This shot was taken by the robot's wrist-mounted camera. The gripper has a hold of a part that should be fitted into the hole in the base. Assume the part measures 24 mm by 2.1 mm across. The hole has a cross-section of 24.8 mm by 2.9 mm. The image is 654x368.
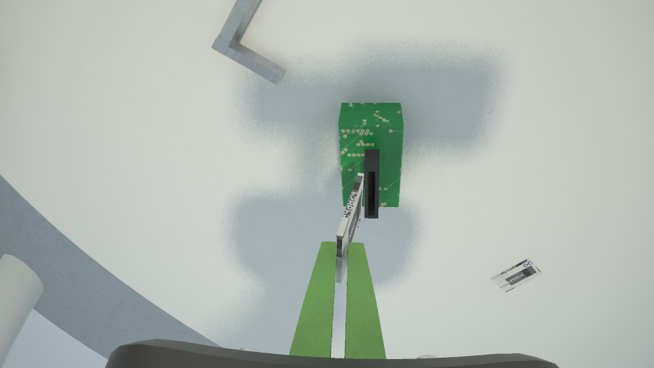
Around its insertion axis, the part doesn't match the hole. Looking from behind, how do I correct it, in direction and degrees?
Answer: Counter-clockwise by 3°
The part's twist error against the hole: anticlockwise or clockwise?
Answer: The twist error is clockwise.
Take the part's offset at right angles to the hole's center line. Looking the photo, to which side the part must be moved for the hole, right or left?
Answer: Right
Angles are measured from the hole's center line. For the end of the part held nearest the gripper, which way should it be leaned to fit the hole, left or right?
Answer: right
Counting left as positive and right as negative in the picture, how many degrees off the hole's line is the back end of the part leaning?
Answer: 9°
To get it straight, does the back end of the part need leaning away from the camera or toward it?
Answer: Away from the camera
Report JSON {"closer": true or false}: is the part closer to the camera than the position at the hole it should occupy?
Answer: {"closer": true}
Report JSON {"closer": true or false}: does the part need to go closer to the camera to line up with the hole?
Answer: {"closer": false}
